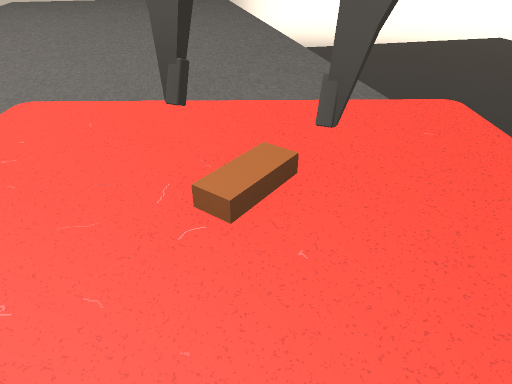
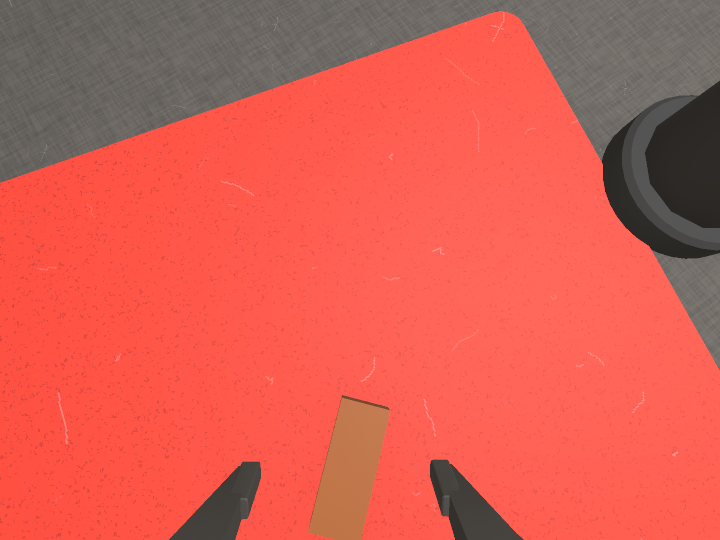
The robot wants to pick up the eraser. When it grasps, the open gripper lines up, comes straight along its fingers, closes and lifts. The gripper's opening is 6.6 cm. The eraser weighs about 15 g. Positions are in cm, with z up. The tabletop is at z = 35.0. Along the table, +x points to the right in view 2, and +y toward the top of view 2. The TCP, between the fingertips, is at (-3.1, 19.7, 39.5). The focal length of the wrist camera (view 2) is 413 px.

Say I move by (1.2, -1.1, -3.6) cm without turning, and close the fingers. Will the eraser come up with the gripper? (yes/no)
yes
